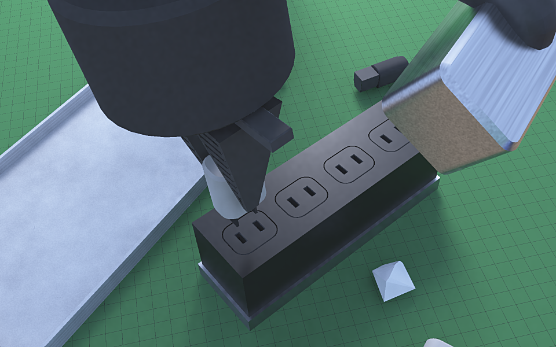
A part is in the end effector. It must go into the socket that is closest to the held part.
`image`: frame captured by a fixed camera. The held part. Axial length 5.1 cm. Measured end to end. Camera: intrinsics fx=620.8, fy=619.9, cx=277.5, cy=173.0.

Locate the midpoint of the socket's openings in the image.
(249,231)
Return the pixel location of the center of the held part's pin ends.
(244,216)
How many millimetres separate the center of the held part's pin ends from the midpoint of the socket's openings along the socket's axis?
16.3 mm
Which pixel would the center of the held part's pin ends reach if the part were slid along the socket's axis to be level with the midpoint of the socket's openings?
(246,233)
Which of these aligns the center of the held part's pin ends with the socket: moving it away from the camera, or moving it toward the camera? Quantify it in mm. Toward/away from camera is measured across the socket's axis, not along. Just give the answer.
1.0 mm away
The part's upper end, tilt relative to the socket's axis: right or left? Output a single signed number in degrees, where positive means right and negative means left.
-3
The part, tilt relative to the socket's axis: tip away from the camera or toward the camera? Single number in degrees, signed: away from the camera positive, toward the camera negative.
2
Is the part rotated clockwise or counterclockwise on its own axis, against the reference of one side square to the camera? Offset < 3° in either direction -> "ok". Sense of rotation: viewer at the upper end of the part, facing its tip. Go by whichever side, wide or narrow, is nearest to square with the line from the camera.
Counterclockwise
